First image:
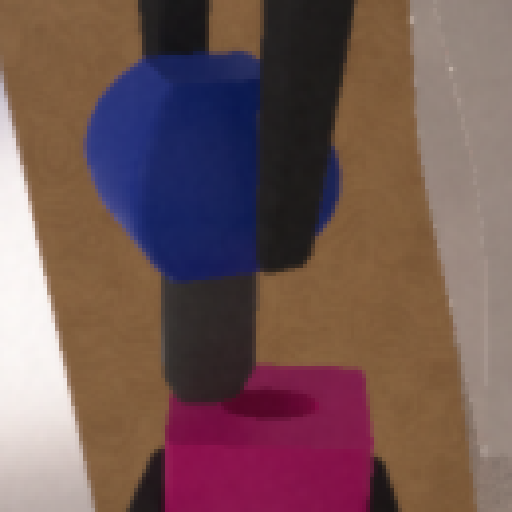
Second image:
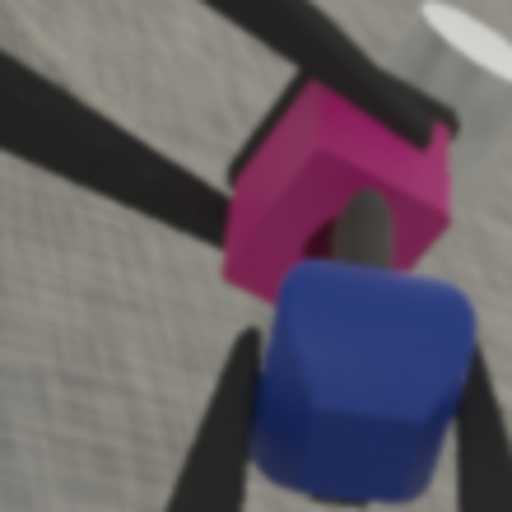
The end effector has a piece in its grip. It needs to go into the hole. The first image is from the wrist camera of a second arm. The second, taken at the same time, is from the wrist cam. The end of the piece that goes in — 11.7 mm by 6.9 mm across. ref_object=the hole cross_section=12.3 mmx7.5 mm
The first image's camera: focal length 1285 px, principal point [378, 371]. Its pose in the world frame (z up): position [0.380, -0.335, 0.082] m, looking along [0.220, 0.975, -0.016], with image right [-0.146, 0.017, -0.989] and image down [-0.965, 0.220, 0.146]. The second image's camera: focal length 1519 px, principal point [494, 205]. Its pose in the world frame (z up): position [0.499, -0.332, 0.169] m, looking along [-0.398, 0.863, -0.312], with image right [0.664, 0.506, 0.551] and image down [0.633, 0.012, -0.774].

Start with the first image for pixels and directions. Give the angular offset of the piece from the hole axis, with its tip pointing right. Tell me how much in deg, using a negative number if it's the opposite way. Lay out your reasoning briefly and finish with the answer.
Tip at [209, 393]
30 mm back along its center line: [210, 160]
If it were straight, that would be at [212, 161]
The difference has a component of 1.5 px left
At about 9.0 px/mm, that's 1.5 / 9.0 = 0.2 mm
Its back end leans asin(0.2 / 30) = 0° that way
Answer: 0
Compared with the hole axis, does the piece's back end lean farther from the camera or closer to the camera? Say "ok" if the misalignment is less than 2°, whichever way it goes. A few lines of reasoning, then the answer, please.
If it were straight, the piece would be seen about 60° from end-on
It's seen about 61° from end-on
Its back end leans 61 - 60 = 1° farther from the camera, so its tip points closer to the camera
Answer: ok
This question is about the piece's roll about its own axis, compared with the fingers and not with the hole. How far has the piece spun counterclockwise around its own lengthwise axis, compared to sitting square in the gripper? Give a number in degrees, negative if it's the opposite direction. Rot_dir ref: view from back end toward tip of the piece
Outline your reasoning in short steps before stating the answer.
Across its tip, its midline runs from [177, 398] to [241, 387]
Square in the fingers, that would run from [179, 401] to [239, 385]
So it's rolled about 9° clockwise
Answer: -9
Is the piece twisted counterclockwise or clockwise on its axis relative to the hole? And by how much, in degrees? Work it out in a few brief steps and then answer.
Across its tip, its midline runs from [177, 398] to [241, 387]
Matched to the hole, that would run from [175, 392] to [243, 394]
So it's rolled about 22° counterclockwise
Answer: Counterclockwise, 22°
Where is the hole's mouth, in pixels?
[270, 403]
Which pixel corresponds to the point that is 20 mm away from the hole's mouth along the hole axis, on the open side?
[275, 256]
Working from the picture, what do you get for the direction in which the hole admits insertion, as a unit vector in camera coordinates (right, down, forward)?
[-0.07, 0.87, 0.48]
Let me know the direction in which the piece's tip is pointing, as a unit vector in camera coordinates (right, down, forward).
[-0.07, 0.88, 0.47]
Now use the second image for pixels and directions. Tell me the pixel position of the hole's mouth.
[335, 249]
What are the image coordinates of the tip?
[363, 215]
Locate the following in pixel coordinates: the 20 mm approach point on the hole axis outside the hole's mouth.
[328, 357]
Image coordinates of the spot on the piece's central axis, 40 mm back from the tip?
[359, 454]
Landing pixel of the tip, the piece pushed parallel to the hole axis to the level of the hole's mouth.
[363, 207]
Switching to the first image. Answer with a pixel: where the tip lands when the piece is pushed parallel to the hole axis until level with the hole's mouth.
[209, 404]
